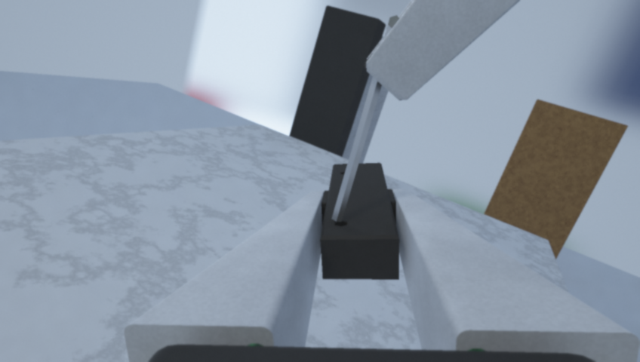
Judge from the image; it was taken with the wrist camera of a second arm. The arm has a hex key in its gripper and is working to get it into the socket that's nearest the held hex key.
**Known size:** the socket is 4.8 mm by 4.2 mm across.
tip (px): [336, 220]
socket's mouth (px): [341, 223]
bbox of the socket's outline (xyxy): [335, 220, 347, 226]
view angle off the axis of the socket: 65°
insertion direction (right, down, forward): [0.06, 0.95, 0.30]
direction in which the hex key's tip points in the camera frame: [-0.25, 0.93, 0.26]
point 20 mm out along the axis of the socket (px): [338, 169]
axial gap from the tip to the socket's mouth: 1.1 mm
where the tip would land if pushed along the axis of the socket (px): [336, 222]
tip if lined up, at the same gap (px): [341, 220]
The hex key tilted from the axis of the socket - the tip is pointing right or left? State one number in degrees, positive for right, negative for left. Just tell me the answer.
-18
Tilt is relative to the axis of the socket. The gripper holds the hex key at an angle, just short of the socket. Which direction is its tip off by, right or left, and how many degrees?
Left, 18 degrees
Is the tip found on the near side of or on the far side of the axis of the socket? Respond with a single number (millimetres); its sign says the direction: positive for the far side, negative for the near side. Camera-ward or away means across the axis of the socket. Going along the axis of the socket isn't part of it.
0.5
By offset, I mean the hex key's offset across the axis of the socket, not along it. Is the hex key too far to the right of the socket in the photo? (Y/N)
N
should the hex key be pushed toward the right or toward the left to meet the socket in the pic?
toward the right
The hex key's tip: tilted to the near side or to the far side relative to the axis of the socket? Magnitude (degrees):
near side, 3°
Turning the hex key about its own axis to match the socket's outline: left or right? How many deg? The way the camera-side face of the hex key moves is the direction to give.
Unclear from this view: somewhere between 4° left and 36° right. A closer look or another angle would help.
